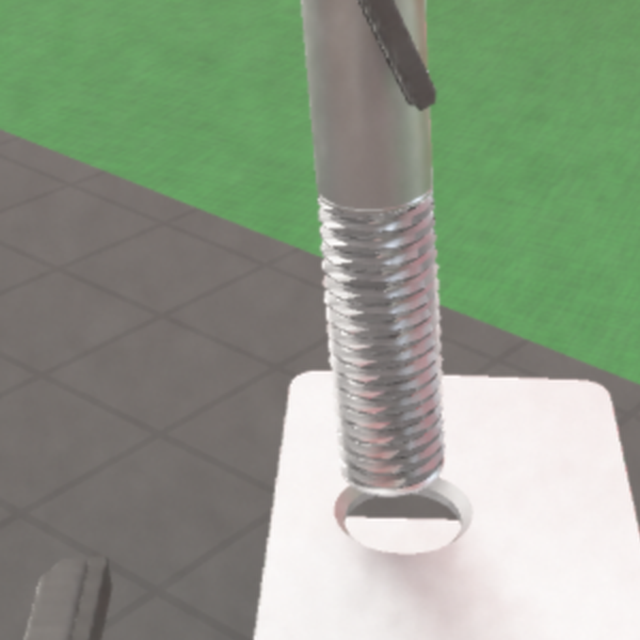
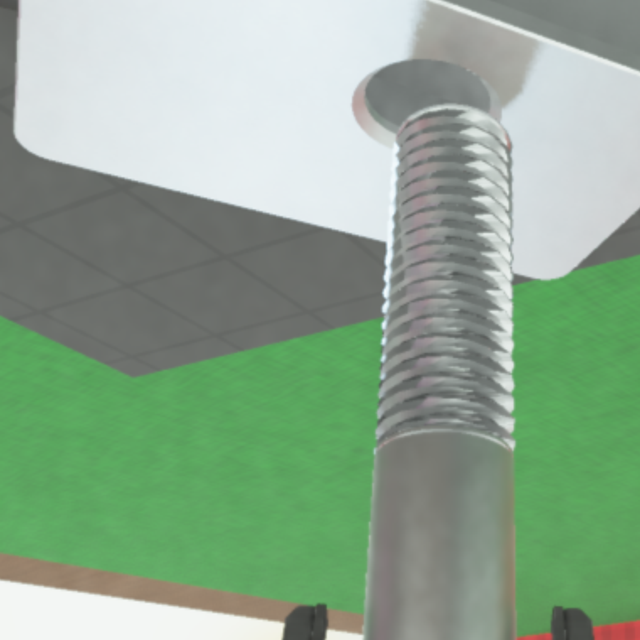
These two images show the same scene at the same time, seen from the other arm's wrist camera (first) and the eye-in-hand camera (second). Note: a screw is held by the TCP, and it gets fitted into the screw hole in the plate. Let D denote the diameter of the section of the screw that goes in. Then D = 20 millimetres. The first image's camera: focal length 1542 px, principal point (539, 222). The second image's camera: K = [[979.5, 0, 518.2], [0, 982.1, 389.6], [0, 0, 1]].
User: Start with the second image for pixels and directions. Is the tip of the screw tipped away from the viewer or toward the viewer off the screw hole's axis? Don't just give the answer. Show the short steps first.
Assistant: If it were straight, the screw would be seen about 53° from end-on
It's seen about 47° from end-on
Its tail end leans 53 - 47 = 6° toward the viewer, so its tip points away from the viewer
Answer: Away

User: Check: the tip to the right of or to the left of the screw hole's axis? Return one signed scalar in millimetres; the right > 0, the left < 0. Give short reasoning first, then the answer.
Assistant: Tip at (453, 143), screw hole at (427, 111)
Gap along the axis ≈ 6.9 mm
Pushed straight in, it lands at (454, 110)
Its miss has a component of 26.9 px to the right
Scale that way ≈ 5.9 px/mm
Offset = 26.9 / 5.9 = 4.6 mm
Answer: 4.6

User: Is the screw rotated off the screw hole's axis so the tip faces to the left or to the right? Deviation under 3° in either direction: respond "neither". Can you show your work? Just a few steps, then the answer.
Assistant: Tip at (453, 143)
50 mm back along its center line: (446, 409)
If it were straight, that would be at (445, 424)
The difference has a component of 0.6 px to the left
At about 6.9 px/mm, that's 0.6 / 6.9 = 0.1 mm
Its tail end leans asin(0.1 / 50) = 0° that way
Answer: neither

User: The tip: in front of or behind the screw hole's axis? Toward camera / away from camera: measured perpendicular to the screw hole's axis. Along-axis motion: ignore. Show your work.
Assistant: The second image: tip at (453, 143), screw hole at (427, 111)
The first image: tip at (392, 466), screw hole at (403, 510)
Let g be the gap along the axis, d the offset away from the second image's camera, and s the offset to the right in the second image
s ≈ 4.6 mm
In the second image it looks 4.9 mm out along the axis: 0.78 g + 0.62 d - 0.01 s = 4.9
In the first image it looks -2.5 mm across the axis (right is positive): 0.92 d - 0.38 s = -2.5
Solving: g = 7.0 mm, d = -0.8 mm
Answer: In front
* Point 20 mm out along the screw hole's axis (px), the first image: (409, 418)
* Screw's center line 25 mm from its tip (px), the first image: (385, 351)
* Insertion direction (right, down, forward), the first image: [-0.08, 0.90, 0.42]
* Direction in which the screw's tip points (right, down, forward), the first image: [0.01, 0.89, 0.46]
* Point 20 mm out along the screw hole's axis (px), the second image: (423, 211)
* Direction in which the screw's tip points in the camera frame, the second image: [-0.01, -0.88, 0.48]
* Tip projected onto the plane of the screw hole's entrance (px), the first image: (391, 497)

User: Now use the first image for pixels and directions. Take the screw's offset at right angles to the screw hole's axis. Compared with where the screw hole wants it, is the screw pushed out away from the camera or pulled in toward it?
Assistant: Pushed out

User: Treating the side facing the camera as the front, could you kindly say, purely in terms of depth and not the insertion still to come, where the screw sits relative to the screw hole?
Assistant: Behind it
